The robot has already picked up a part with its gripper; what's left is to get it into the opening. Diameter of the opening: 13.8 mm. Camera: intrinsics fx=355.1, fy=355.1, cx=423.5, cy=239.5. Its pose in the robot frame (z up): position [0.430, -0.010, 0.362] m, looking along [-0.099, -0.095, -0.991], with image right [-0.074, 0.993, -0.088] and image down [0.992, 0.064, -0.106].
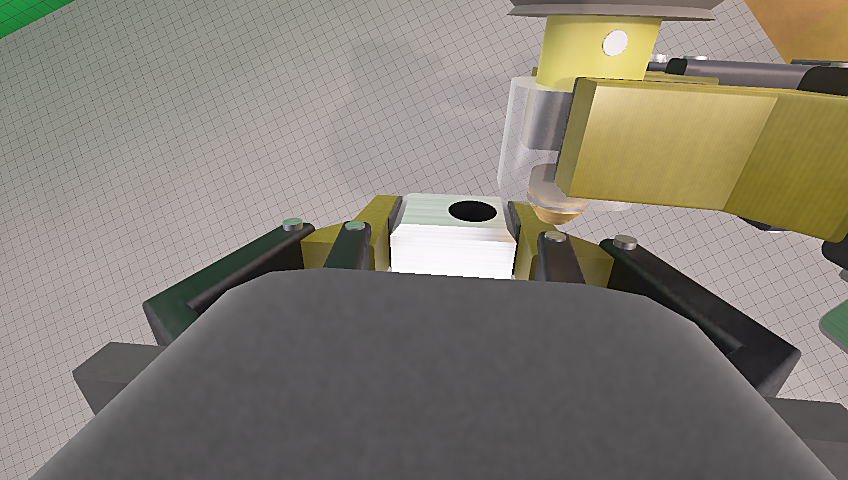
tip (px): (552, 217)
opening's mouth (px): (472, 210)
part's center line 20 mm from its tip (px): (577, 118)
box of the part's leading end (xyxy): [537, 211, 567, 224]
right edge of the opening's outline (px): (496, 213)
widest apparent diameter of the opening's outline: 49 px
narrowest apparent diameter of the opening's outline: 21 px
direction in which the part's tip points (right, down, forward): [-0.03, 0.85, 0.52]
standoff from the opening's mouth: 11 mm
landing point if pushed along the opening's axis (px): (543, 260)
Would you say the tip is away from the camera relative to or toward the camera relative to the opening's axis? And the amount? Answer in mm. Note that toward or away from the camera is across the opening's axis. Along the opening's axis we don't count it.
21 mm toward
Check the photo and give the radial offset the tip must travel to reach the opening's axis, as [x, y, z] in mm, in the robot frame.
[-14.1, -15.7, -18.8]
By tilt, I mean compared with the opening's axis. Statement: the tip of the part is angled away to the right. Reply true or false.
false
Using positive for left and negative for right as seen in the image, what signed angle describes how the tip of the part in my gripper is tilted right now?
2°
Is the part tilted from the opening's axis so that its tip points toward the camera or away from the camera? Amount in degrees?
0°
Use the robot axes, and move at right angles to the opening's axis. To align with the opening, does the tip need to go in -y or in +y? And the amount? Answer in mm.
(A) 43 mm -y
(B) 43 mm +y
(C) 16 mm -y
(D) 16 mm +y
C
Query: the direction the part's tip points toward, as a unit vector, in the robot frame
[0.80, -0.03, -0.60]
